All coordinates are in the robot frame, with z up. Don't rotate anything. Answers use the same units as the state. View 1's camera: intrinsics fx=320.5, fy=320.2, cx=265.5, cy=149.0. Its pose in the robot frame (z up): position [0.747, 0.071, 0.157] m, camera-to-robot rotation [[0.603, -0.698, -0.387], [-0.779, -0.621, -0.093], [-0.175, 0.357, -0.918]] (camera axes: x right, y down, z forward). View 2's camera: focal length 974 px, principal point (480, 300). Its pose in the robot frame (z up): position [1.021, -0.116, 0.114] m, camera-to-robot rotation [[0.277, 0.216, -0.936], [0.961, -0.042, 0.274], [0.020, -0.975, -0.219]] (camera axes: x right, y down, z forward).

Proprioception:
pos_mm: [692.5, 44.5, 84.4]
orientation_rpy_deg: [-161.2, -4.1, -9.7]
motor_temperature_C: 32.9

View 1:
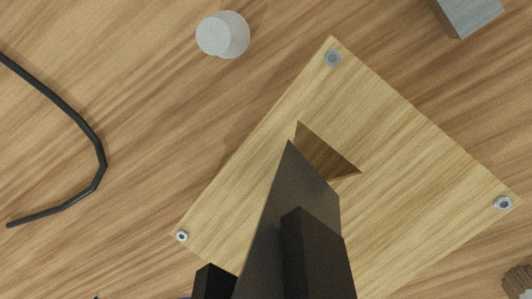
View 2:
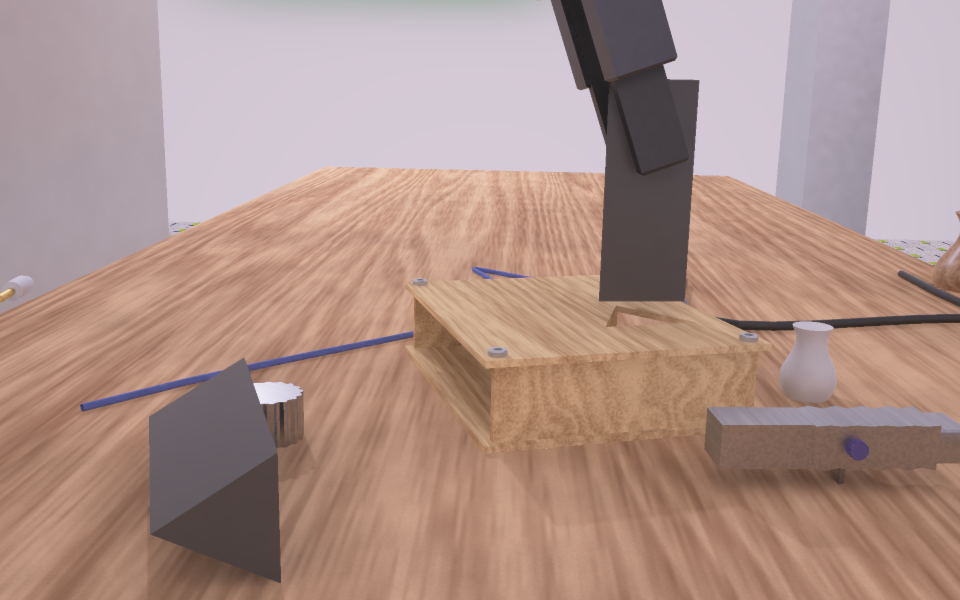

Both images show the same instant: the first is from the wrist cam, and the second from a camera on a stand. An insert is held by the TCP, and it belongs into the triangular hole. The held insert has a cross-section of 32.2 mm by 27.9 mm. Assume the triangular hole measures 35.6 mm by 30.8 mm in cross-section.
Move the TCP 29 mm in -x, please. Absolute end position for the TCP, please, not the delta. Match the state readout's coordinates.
[663.5, 44.5, 84.4]
